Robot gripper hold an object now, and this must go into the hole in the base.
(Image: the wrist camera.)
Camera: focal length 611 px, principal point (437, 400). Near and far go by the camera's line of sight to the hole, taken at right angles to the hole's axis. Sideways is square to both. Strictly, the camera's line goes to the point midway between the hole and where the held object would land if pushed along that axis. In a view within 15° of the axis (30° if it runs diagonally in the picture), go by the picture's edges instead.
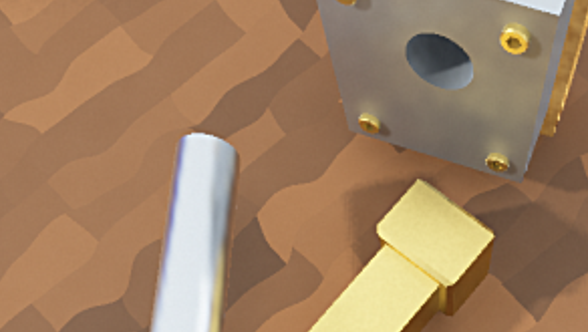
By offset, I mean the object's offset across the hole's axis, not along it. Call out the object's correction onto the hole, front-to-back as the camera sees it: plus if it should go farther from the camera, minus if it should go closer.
-27.7 mm

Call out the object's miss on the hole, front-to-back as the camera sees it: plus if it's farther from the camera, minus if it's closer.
+27.7 mm

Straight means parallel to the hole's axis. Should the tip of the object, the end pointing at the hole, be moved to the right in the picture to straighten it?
Yes

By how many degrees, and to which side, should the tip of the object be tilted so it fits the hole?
15° to the right

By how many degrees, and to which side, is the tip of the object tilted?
15° to the left

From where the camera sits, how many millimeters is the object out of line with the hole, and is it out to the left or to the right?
28.4 mm, to the left

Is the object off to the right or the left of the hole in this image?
The left

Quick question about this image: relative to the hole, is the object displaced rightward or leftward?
It's displaced leftward.

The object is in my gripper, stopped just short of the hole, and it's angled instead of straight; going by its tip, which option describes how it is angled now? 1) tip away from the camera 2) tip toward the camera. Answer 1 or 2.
1

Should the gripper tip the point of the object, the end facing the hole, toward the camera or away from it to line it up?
Toward the camera
